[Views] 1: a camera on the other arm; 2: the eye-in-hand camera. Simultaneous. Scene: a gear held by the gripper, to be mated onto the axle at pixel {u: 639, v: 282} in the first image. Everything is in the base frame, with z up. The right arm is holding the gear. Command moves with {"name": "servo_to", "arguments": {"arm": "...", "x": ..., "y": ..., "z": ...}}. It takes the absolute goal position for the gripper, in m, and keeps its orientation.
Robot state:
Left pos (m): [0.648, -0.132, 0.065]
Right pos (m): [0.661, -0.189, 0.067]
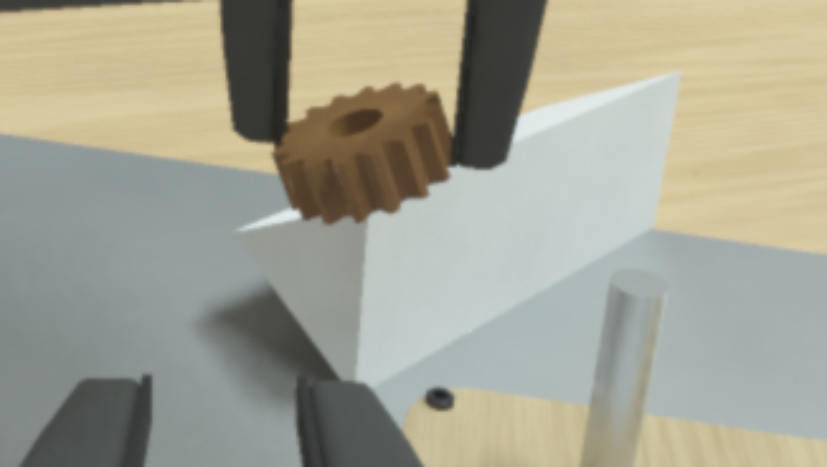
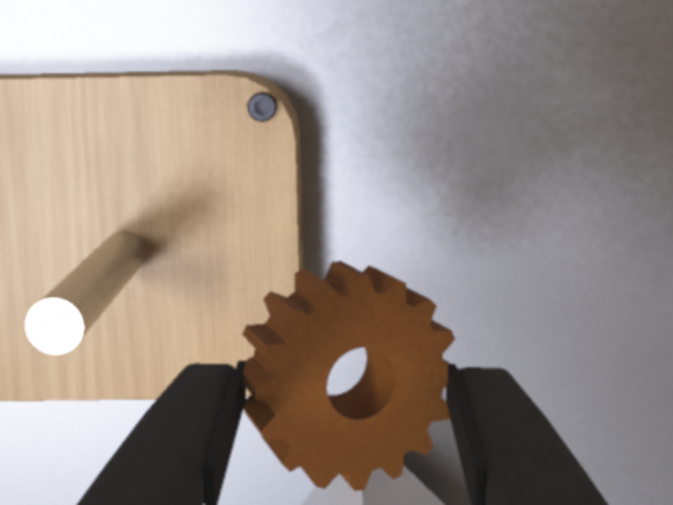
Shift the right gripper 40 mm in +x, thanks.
{"name": "servo_to", "arguments": {"arm": "right", "x": 0.701, "y": -0.189, "z": 0.067}}
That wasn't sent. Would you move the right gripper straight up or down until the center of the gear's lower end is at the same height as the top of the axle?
{"name": "servo_to", "arguments": {"arm": "right", "x": 0.661, "y": -0.189, "z": 0.057}}
